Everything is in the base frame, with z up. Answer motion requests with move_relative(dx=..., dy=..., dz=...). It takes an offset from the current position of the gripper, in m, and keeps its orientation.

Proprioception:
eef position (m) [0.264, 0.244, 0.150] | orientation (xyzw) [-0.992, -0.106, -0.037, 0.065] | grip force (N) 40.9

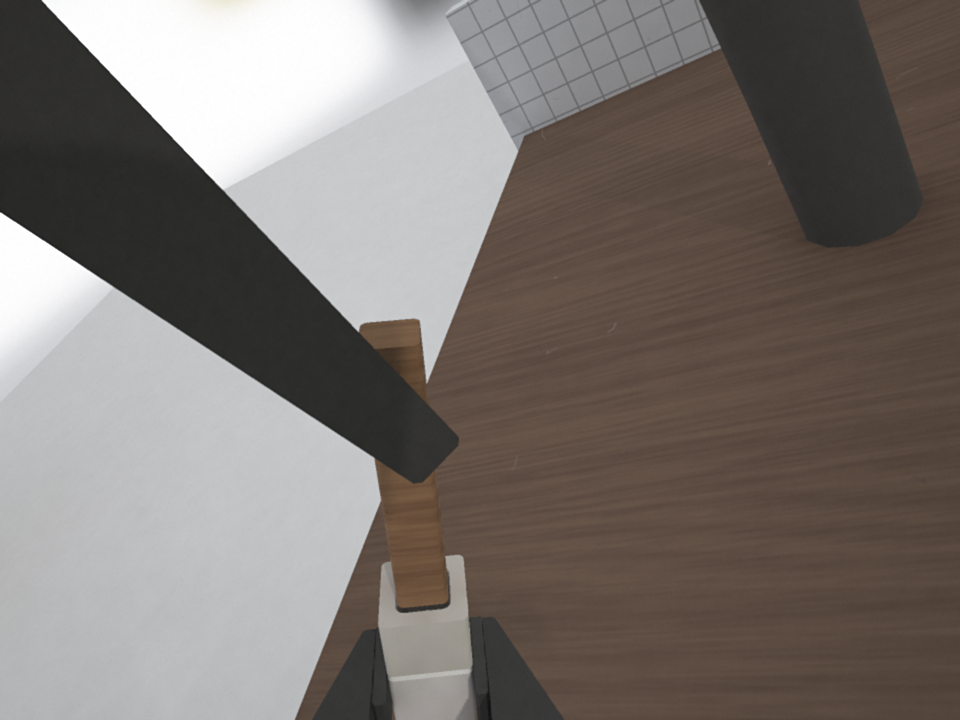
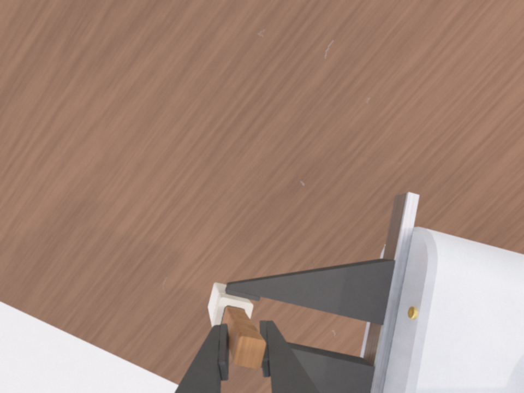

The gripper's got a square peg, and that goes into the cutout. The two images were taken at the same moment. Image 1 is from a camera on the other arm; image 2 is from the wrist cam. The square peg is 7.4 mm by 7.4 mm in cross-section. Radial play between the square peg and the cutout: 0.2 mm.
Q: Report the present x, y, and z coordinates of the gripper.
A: [0.264, 0.244, 0.150]

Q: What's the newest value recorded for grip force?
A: 40.9 N
